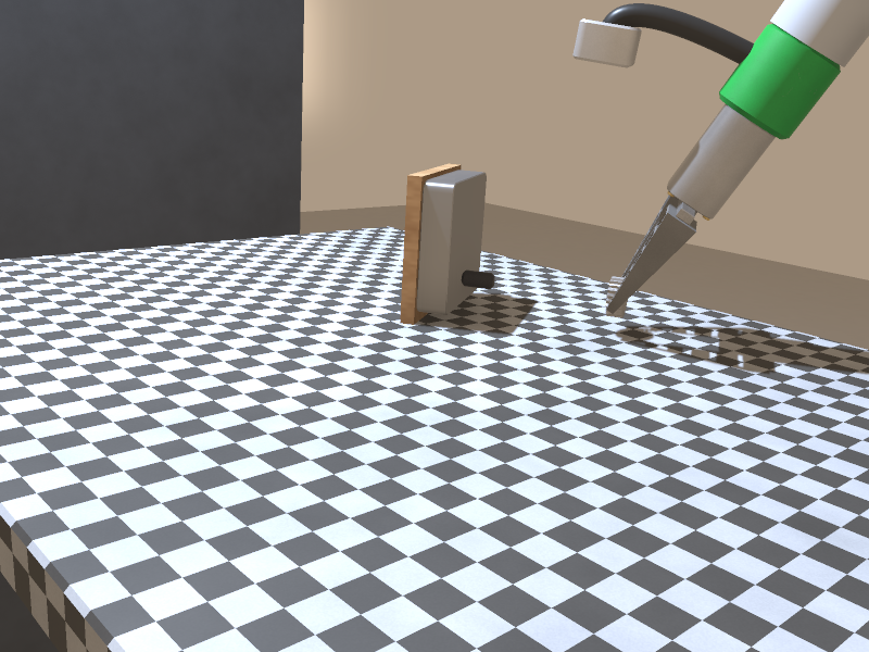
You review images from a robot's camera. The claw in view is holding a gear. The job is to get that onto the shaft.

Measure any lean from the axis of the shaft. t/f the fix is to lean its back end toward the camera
false
